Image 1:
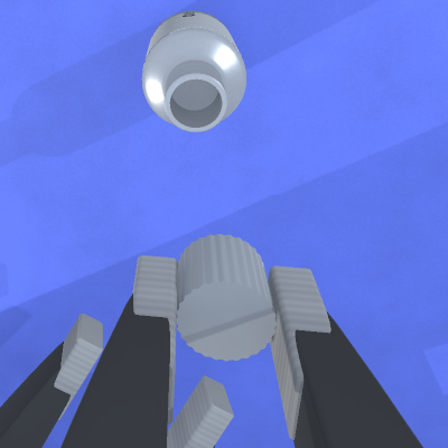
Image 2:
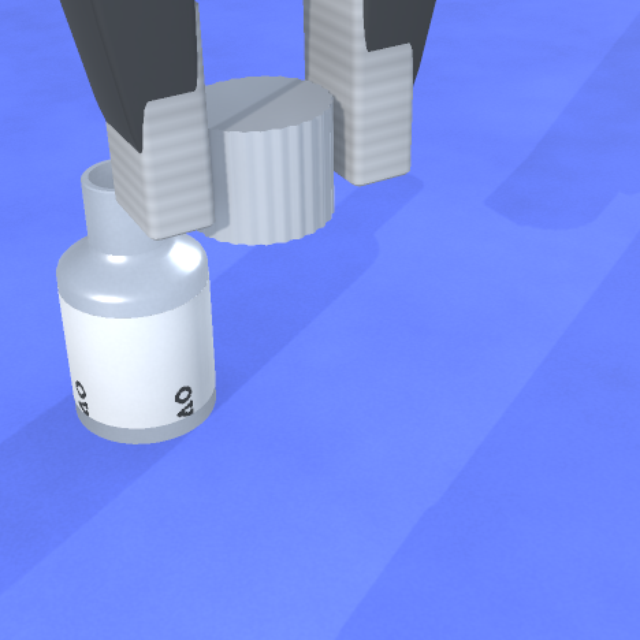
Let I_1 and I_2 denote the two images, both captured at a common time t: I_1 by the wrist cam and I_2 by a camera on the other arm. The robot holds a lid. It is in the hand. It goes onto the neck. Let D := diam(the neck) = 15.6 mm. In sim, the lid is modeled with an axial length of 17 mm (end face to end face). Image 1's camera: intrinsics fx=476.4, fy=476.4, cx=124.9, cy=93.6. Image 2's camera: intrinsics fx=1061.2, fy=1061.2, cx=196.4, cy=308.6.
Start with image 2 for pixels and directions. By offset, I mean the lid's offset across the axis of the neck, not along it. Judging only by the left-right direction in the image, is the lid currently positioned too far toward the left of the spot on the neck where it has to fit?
No

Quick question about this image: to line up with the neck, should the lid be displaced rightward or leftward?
It should be displaced leftward.

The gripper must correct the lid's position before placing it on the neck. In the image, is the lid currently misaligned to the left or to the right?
To the right

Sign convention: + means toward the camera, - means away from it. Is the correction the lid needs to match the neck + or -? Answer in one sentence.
The correction is -.
